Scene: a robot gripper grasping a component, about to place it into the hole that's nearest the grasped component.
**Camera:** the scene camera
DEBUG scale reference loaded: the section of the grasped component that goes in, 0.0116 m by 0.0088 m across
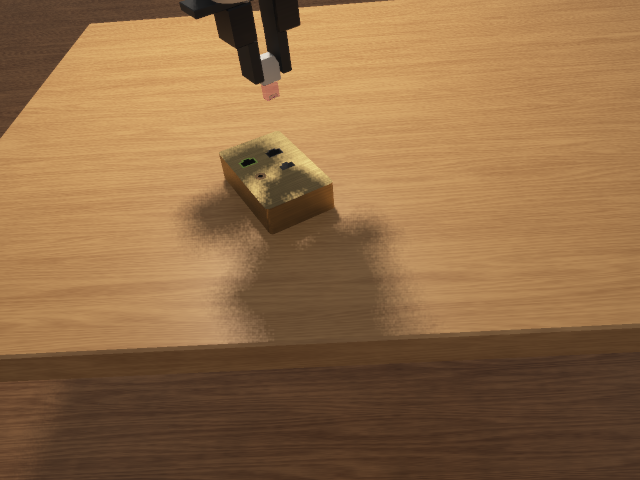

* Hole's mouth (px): [274, 152]
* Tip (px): [271, 97]
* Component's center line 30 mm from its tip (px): [265, 62]
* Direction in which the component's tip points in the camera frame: [0.09, 0.73, 0.68]
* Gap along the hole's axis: 50.6 mm
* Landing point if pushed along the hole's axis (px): [279, 150]
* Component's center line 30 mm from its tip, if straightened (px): [266, 62]
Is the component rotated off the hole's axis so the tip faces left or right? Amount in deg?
Right, 1°
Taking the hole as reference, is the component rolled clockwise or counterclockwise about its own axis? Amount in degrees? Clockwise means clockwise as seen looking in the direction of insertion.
Can't tell exactly from this view: somewhere between 19° clockwise and 13° counterclockwise. A closer look or another angle would help.
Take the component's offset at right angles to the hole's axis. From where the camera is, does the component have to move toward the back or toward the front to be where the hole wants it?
front
